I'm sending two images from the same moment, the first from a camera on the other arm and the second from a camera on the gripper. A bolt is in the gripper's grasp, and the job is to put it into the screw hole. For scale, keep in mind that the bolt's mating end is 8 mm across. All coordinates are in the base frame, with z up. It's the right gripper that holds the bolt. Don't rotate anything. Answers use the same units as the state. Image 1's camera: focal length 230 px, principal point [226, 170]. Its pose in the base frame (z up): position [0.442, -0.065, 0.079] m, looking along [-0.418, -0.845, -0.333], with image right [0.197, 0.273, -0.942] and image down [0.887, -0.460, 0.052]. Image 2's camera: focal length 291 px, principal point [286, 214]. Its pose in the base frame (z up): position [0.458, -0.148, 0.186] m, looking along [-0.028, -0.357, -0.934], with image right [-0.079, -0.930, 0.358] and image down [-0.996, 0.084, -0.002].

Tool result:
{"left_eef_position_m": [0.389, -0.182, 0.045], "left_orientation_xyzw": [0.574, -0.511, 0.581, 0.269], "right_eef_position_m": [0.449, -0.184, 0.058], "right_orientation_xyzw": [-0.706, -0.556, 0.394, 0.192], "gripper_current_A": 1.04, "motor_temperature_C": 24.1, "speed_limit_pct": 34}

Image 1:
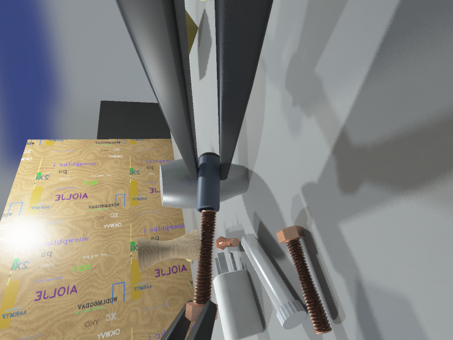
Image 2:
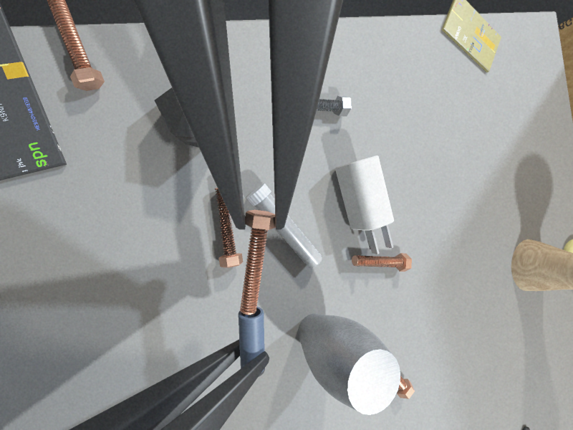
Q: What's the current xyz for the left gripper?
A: [0.389, -0.182, 0.045]
